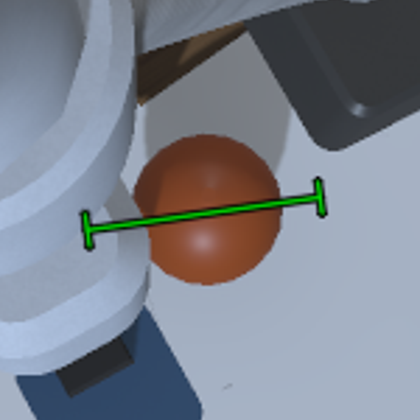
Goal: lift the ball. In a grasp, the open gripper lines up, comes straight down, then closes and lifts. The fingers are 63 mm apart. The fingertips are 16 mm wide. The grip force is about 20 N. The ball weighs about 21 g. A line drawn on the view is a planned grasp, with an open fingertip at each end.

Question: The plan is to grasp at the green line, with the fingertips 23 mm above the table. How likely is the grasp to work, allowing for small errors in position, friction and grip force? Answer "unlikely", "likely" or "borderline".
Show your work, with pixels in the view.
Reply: Open fingertips: (87, 230) and (320, 197)
Way in: clear.
The fingers overlap it by 17 mm from their tips.
Width at the pads: 39 mm
Once gripped, the pads press on it about 10° from head-on.
Weight: about 21 g
Center of mass: (206, 209), 2 mm horizontally from the middle of where it's gripped
The pads can hold that.
Answer: likely
